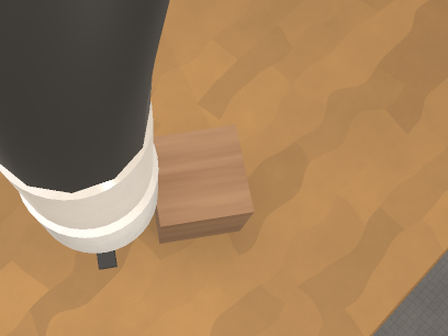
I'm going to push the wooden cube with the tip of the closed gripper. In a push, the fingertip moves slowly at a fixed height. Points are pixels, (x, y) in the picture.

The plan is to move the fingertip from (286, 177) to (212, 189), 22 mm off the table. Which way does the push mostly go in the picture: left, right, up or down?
left

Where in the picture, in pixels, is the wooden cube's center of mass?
(195, 187)

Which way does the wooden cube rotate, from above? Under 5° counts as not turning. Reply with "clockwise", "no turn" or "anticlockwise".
no turn
